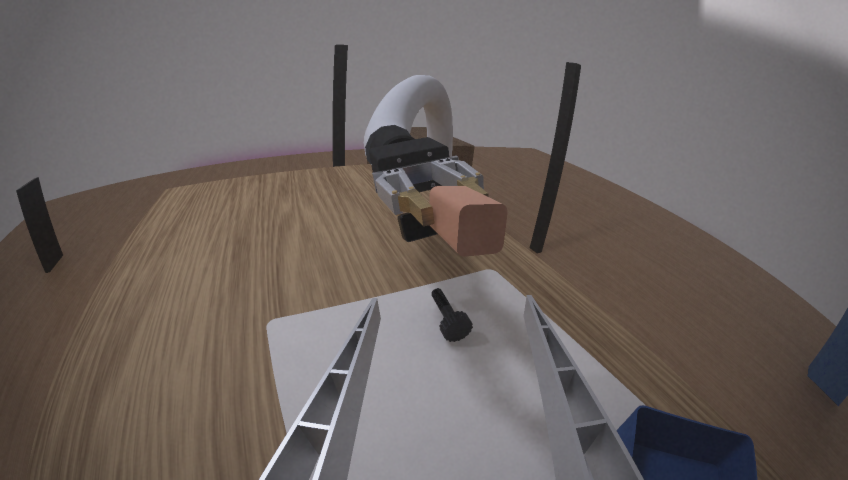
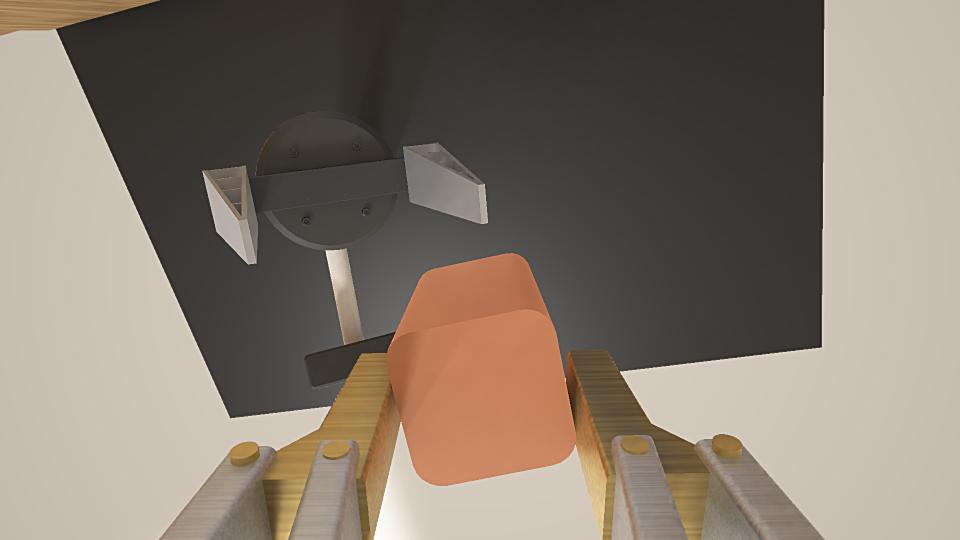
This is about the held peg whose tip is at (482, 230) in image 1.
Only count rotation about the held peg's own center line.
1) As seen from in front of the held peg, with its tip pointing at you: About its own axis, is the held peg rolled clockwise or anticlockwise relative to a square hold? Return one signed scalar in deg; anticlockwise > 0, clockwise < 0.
-11.2
